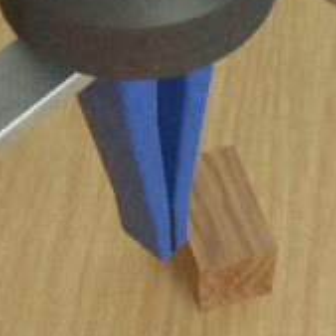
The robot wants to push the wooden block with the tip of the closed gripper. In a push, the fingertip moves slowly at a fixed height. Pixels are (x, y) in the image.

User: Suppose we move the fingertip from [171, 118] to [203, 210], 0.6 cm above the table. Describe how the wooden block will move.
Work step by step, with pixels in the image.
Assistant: In the image, it goes mostly down.
The center of mass is at [216, 229]. Projected to the push's height, it's at [215, 244].
The push's line passes through the center of mass.
Pushing down, through the center of mass, slides it with almost no turn.
Answer: It slides along with almost no turn.
